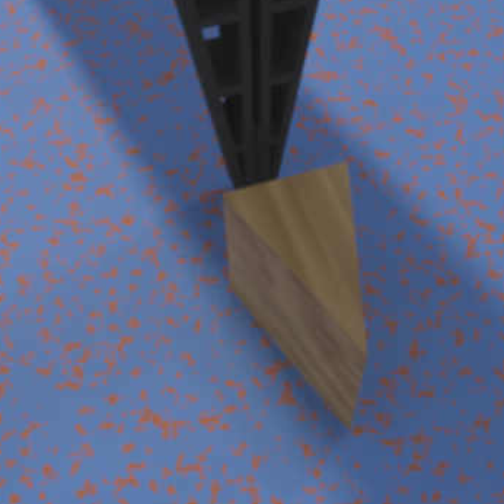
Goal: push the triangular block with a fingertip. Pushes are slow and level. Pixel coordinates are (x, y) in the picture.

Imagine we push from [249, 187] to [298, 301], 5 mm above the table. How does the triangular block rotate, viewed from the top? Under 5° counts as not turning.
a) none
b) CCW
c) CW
a
